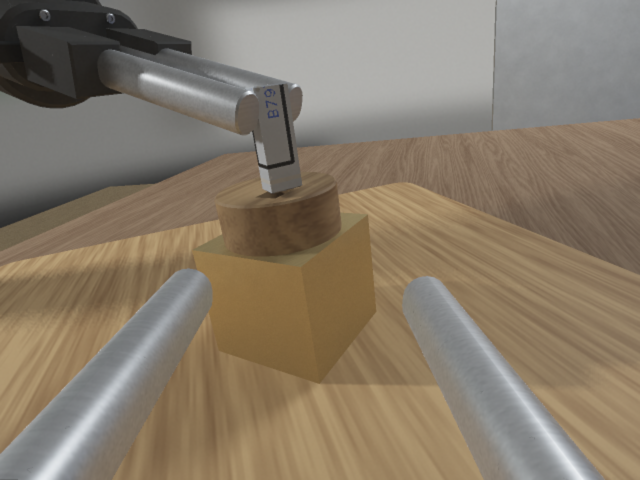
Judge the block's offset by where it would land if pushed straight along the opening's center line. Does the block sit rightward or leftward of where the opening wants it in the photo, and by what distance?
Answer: Rightward, 3.4 mm
